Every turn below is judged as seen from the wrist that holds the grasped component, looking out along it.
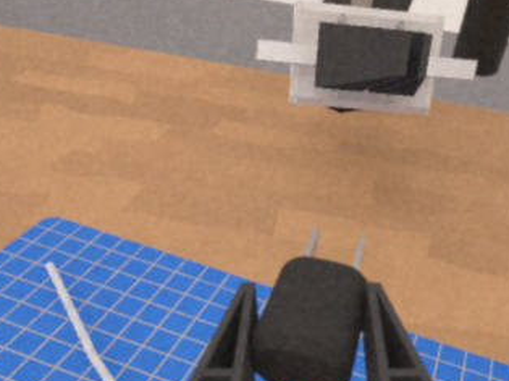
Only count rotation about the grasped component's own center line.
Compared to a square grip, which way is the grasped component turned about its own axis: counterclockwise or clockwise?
clockwise
